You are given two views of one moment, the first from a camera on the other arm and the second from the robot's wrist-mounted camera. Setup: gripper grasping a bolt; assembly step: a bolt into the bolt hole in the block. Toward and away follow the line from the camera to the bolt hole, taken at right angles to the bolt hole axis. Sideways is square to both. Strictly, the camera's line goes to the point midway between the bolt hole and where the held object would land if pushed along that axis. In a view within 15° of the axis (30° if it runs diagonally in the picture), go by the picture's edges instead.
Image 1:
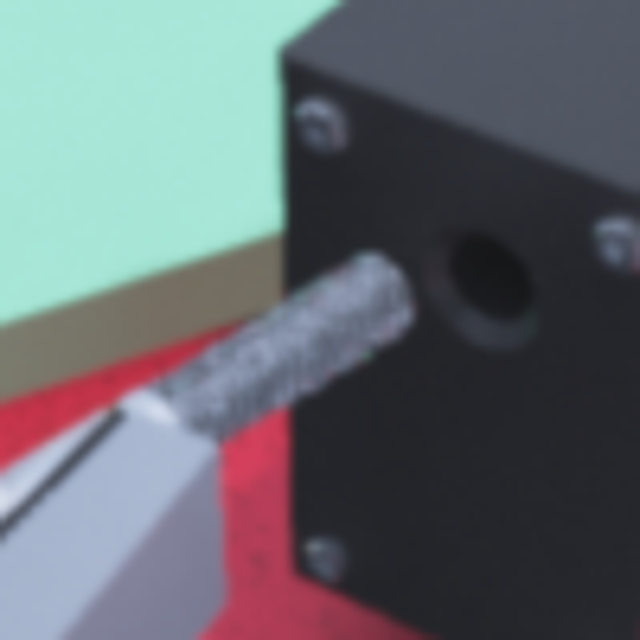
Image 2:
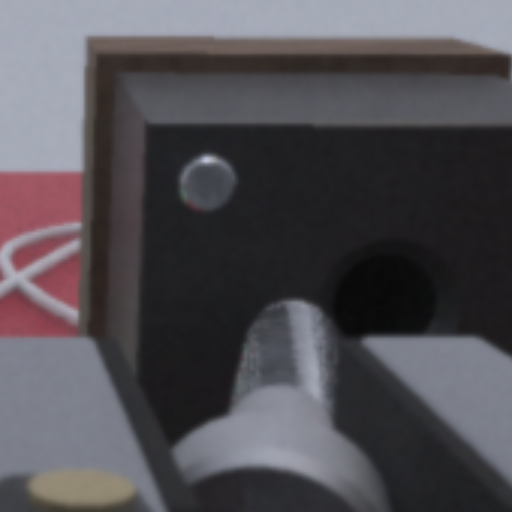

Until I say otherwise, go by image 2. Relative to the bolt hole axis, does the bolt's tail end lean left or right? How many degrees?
Left, 11°
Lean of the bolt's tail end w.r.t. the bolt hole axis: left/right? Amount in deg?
Left, 11°
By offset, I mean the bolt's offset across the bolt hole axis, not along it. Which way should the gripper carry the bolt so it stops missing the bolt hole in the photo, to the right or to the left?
It should carry it to the right.
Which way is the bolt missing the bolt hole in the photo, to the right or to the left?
It's missing it to the left.
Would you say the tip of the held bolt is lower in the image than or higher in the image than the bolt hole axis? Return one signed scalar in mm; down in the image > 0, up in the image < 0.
2.7
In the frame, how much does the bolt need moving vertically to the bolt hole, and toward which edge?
2.7 mm, toward the top edge
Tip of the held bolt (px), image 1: (383, 293)
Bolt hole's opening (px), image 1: (480, 288)
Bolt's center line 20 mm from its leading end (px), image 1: (219, 394)
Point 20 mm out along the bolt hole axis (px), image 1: (354, 409)
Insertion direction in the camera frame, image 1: [0.54, -0.59, 0.60]
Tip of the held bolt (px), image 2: (292, 343)
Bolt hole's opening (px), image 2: (388, 308)
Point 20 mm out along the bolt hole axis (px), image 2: (447, 369)
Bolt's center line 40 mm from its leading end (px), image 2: (271, 499)
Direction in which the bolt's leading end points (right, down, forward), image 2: [0.25, -0.26, 0.93]
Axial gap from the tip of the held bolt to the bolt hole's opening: 2.5 mm
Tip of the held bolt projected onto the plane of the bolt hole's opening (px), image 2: (287, 336)
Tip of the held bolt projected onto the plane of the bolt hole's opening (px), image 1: (398, 279)
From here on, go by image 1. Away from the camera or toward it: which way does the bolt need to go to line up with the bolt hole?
toward
